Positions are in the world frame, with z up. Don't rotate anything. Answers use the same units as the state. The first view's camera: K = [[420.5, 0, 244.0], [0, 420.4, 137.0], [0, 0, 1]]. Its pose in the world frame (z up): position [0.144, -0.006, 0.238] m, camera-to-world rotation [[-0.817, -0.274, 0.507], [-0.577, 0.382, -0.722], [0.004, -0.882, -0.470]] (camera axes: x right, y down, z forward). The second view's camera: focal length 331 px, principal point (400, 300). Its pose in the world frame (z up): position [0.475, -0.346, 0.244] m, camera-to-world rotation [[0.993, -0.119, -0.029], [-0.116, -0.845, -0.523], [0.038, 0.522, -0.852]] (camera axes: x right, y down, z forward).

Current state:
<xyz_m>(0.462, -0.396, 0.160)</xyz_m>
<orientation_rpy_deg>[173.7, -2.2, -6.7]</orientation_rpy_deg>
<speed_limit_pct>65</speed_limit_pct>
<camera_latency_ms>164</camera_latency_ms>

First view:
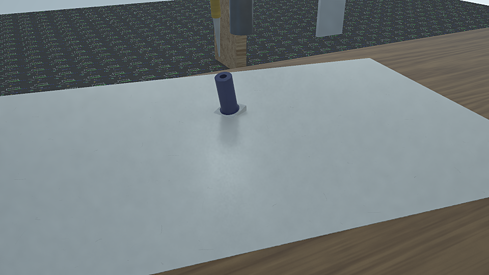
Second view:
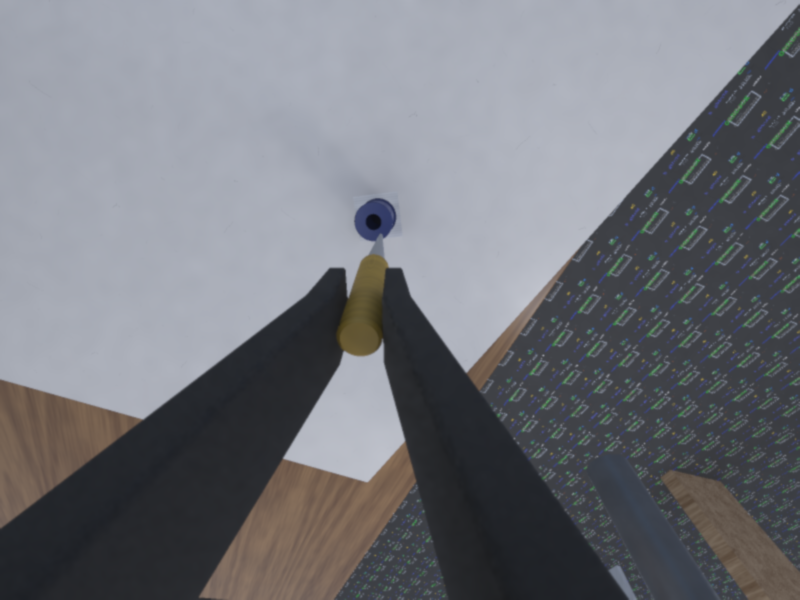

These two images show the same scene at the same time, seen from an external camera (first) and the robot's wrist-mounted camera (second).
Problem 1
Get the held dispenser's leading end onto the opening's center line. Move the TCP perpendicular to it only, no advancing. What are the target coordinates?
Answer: (0.457, -0.391, 0.159)
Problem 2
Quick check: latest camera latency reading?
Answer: 164 ms
